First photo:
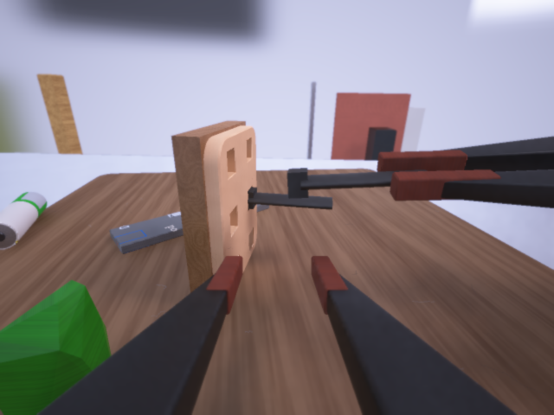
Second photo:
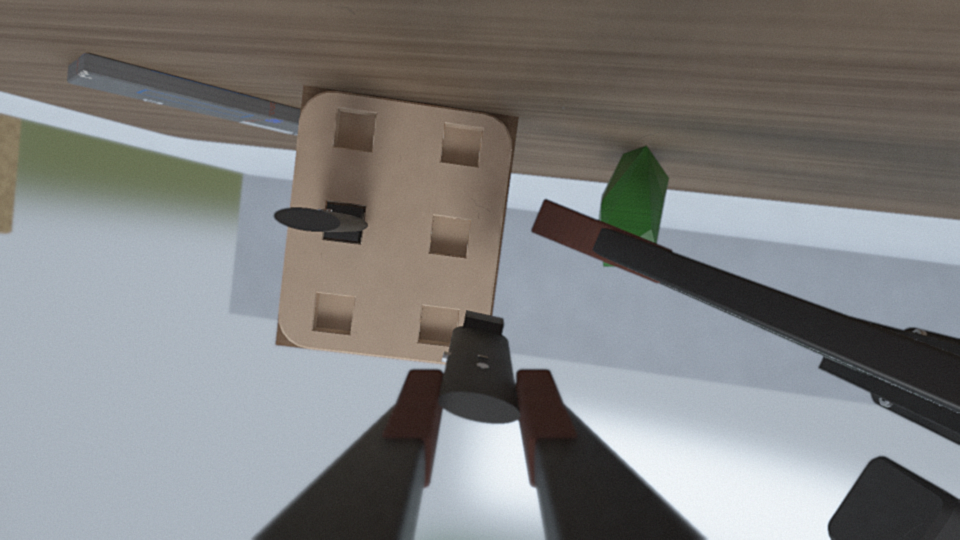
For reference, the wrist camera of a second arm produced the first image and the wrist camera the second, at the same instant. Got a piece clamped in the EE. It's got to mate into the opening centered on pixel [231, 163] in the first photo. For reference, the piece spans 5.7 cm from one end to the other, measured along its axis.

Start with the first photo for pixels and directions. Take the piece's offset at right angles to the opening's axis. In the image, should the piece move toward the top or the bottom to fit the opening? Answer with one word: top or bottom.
top

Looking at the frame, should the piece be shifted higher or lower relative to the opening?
Higher

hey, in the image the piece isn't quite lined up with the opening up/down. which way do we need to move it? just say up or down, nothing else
up

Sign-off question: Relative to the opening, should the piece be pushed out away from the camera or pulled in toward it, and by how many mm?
Out away from the camera, 10.2 mm

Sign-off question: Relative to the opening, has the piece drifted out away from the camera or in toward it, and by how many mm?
In toward the camera, 10.2 mm

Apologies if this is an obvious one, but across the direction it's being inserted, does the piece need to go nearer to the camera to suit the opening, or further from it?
further

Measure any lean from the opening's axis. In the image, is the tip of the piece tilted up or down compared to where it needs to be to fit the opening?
down

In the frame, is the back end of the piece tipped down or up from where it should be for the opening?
up

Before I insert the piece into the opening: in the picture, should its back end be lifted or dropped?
Dropped

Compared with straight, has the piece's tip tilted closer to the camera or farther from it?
Closer to the camera.

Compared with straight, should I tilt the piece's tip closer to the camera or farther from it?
Farther from the camera.
